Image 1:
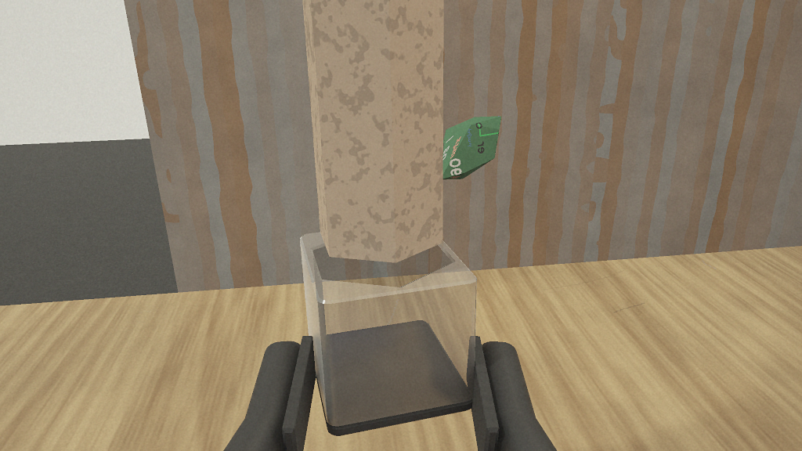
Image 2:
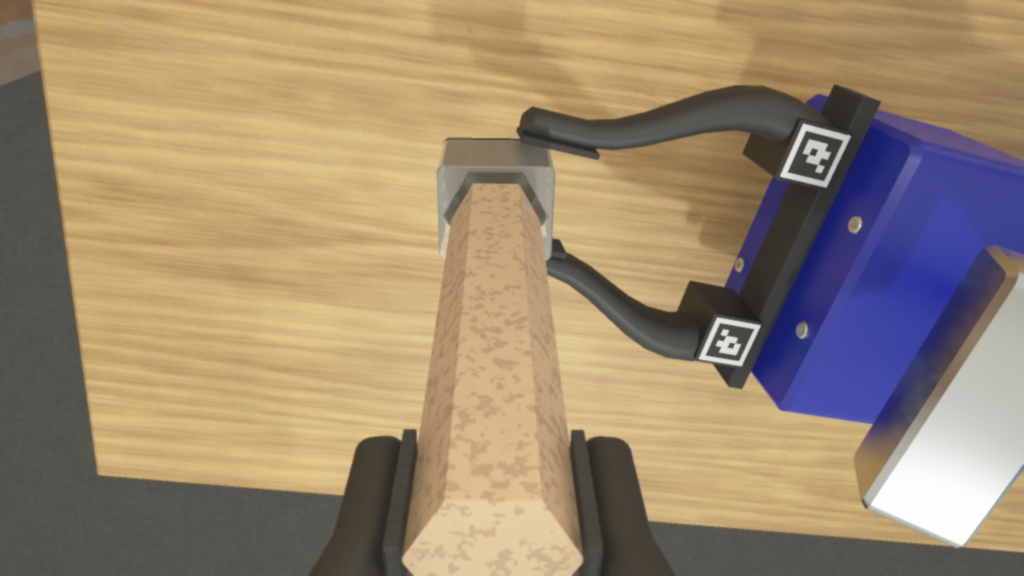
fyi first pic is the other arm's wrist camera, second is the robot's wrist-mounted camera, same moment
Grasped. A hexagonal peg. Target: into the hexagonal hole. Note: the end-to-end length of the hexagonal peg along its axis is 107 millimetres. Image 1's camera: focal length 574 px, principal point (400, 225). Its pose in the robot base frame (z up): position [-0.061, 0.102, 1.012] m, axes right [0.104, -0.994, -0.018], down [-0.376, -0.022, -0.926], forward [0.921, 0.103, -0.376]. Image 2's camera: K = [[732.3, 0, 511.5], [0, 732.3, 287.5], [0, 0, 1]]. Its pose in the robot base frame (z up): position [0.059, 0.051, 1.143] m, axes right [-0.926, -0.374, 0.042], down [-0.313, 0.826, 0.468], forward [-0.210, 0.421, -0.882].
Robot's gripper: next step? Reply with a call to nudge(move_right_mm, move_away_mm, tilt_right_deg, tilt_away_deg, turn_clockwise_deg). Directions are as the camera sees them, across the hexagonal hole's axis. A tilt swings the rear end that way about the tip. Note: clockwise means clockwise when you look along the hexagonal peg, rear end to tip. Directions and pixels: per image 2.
nudge(0.0, 0.0, 0, 0, 0)
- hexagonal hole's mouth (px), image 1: (380, 254)
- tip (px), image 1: (379, 237)
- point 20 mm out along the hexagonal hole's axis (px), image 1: (376, 143)
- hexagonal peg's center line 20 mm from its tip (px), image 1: (375, 123)
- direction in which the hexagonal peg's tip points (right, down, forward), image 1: [0.02, 0.94, 0.35]
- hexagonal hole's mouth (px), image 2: (495, 215)
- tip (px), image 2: (495, 220)
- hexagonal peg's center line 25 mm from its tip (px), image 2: (495, 264)
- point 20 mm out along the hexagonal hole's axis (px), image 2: (495, 248)
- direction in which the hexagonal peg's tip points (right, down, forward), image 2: [-0.02, -0.47, 0.88]
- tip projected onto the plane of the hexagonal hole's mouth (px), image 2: (495, 215)
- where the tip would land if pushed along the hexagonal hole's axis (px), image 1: (380, 254)
